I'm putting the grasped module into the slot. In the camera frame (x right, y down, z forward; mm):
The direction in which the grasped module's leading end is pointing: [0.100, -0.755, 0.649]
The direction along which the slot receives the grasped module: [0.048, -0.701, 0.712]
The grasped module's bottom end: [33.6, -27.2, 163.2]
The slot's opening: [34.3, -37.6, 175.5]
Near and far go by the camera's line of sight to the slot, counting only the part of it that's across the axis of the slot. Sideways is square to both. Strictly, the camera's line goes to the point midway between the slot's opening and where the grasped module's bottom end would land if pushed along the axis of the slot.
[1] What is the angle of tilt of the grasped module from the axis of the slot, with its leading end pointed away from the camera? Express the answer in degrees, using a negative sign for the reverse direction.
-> -3.8
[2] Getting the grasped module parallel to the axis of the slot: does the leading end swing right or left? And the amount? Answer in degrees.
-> Left, 4.2 degrees
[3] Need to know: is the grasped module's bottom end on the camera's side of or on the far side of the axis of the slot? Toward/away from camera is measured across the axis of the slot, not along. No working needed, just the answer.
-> Camera's side
